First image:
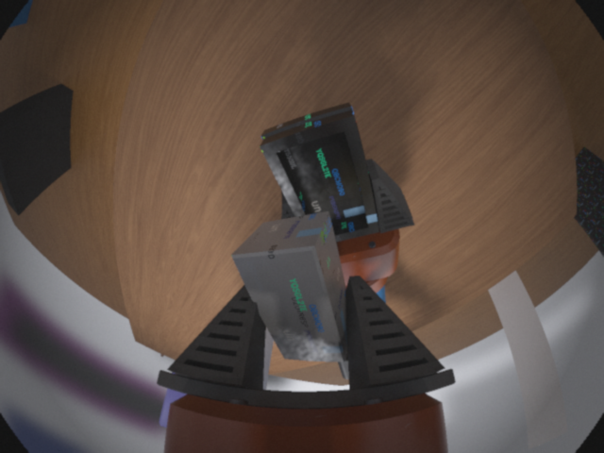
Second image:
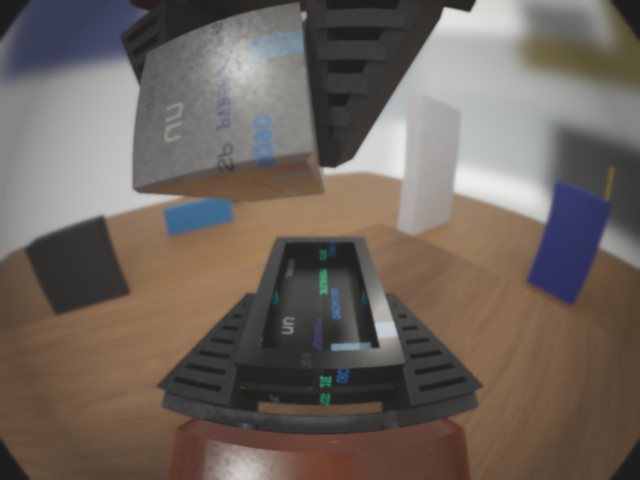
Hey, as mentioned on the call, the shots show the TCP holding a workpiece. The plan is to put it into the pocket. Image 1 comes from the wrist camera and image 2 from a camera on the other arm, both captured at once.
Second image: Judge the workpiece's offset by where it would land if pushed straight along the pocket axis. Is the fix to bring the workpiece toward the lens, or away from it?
Away from the lens, 12.6 mm.

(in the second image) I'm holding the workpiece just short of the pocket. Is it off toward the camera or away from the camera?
It's off toward the camera.

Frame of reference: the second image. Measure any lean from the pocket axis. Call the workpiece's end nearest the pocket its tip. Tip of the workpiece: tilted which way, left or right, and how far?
3° to the right

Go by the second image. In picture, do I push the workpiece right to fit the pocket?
Yes

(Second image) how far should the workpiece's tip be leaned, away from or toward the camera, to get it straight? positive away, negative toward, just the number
+21°

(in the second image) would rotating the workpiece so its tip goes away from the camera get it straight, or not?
yes

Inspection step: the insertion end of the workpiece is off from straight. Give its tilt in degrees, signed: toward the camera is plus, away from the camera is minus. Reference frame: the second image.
21°
